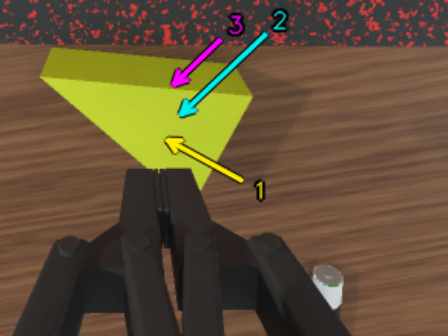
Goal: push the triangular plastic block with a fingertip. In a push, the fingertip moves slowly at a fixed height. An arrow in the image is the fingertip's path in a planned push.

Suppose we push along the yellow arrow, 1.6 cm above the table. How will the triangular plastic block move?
It slides, and turns clockwise by about 35° (seen from above).
